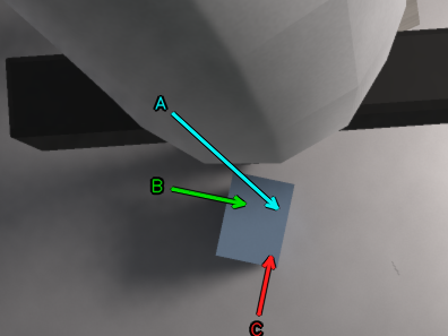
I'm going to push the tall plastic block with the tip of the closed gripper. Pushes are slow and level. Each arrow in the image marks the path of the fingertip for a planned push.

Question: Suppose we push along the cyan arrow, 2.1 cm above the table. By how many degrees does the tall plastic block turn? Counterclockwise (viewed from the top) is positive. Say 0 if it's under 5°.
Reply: -51
